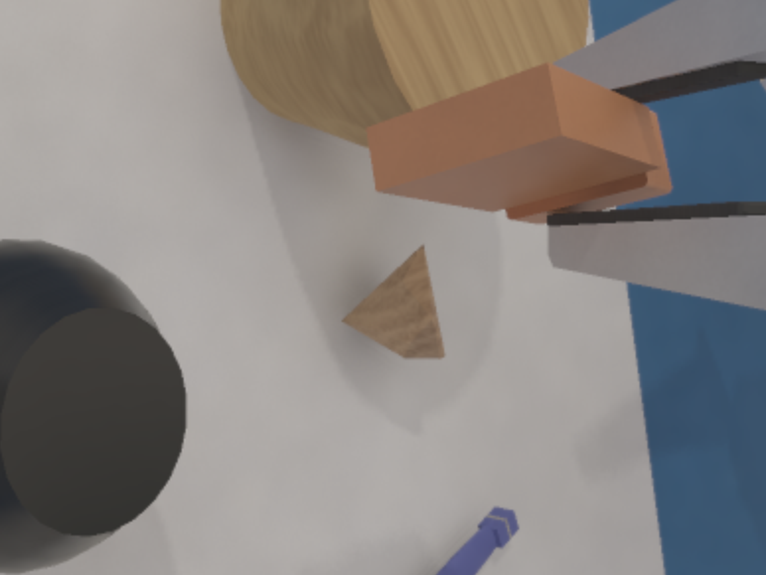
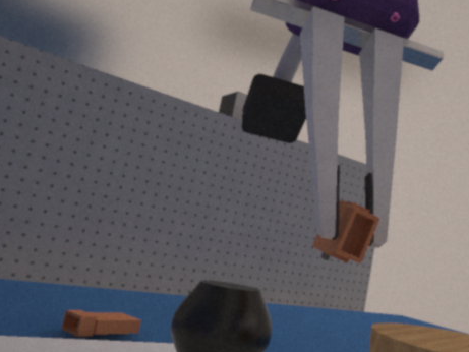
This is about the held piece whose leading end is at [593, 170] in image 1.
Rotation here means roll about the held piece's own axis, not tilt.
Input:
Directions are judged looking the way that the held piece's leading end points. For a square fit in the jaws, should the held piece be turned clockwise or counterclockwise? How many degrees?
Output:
Clockwise, 12.0°

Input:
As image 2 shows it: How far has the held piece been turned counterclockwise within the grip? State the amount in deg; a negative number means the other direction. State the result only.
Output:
-12.0

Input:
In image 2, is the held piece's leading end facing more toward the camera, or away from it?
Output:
Toward

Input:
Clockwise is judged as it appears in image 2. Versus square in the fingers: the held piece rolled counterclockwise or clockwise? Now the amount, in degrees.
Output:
Clockwise, 12.0°

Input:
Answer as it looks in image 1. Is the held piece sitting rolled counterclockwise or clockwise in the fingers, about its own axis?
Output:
Counterclockwise
